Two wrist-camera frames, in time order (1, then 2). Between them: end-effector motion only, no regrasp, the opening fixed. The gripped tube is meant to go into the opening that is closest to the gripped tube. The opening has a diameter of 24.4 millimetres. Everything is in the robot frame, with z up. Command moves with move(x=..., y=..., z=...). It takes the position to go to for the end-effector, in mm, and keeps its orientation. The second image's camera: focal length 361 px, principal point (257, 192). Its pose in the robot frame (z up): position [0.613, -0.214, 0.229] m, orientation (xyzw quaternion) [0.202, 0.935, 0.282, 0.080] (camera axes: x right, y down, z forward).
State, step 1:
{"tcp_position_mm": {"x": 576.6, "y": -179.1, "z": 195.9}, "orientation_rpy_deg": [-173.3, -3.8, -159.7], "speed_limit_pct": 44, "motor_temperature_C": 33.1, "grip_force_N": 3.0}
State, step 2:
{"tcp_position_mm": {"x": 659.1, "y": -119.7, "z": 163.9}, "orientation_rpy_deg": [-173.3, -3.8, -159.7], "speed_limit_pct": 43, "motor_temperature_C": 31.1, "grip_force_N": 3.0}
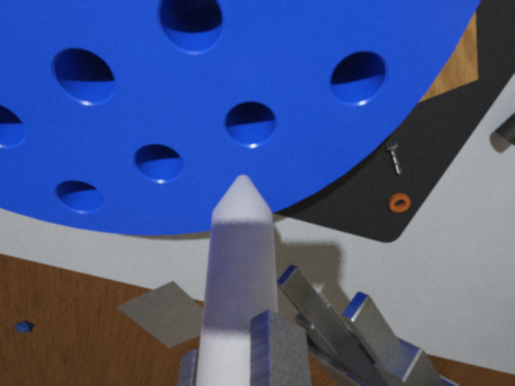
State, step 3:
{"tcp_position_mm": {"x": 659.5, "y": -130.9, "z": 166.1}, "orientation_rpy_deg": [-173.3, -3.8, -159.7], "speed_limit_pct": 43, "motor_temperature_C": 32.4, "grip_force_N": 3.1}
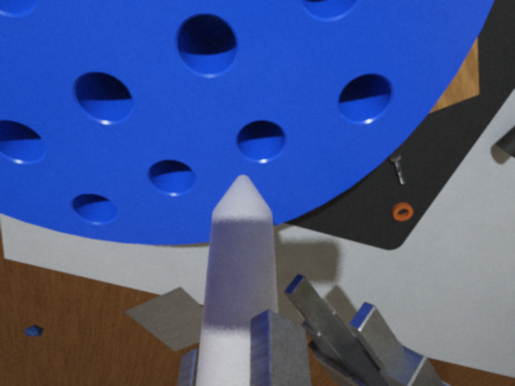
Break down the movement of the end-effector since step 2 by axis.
{"x": 0.4, "y": -11.2, "z": 2.2}
